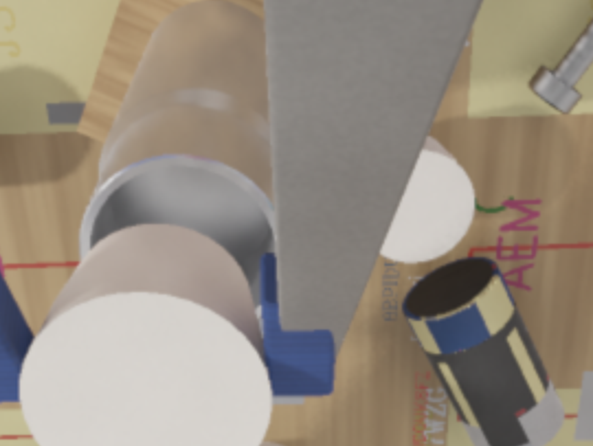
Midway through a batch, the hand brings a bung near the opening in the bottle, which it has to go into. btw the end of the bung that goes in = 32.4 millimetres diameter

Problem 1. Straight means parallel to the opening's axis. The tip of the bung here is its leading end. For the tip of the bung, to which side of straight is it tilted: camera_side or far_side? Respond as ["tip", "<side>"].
["tip", "camera_side"]
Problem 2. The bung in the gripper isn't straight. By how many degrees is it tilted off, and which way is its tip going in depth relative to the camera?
2°, tip toward the camera
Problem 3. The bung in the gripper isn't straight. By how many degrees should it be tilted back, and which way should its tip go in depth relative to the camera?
2°, tip away from the camera
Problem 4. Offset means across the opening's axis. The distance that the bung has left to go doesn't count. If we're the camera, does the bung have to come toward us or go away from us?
toward us
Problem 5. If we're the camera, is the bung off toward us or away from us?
away from us
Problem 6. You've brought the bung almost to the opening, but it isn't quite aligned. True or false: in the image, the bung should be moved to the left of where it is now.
False
